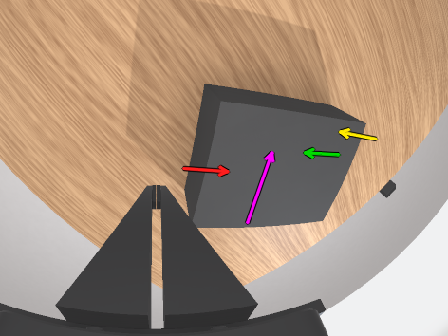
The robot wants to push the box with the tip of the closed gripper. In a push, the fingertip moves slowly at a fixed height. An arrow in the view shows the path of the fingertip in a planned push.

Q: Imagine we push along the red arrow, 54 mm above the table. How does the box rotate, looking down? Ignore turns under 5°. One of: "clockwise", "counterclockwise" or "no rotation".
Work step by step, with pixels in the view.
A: The push goes from (183, 168) to (227, 171).
In the view, it goes mostly right.
The center of mass is at (275, 161). Projected to the push's height, it's at (285, 173).
The push's line passes through the center of mass.
Pushing right, through the center of mass, slides it with almost no turn.
Answer: no rotation
